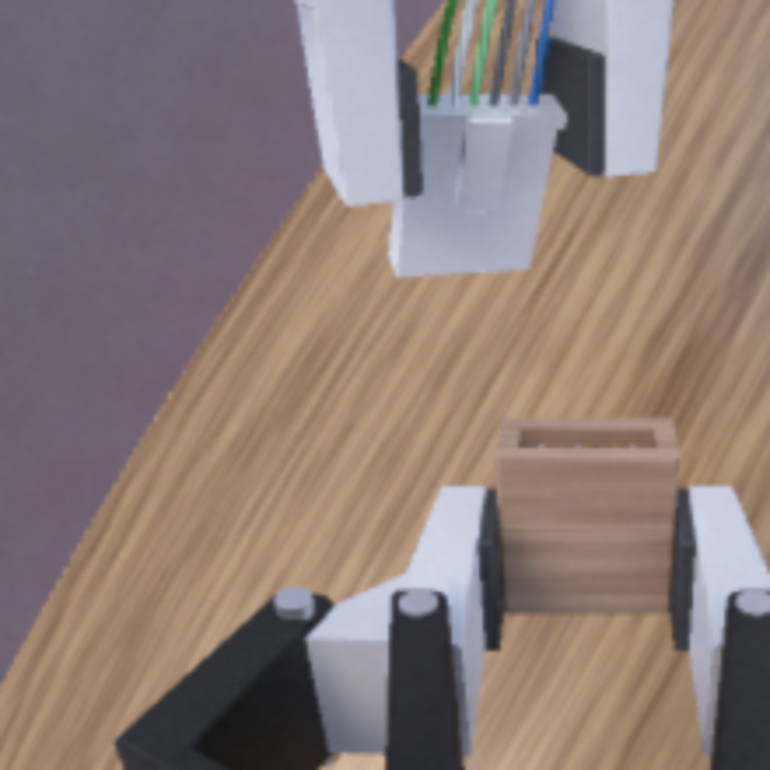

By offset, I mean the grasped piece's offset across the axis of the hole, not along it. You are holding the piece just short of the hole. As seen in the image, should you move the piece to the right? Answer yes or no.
Yes
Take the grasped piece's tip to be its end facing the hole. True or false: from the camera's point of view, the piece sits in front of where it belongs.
False
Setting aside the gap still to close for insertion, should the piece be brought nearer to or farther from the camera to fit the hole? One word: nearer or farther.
nearer
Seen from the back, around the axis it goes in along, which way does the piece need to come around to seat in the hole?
Clockwise
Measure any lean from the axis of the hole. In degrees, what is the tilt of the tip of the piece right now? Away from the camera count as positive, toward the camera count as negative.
+16°
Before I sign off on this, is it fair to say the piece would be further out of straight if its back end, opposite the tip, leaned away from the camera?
No
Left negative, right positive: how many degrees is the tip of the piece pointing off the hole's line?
-10°
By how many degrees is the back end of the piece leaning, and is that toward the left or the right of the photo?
10°, toward the right.
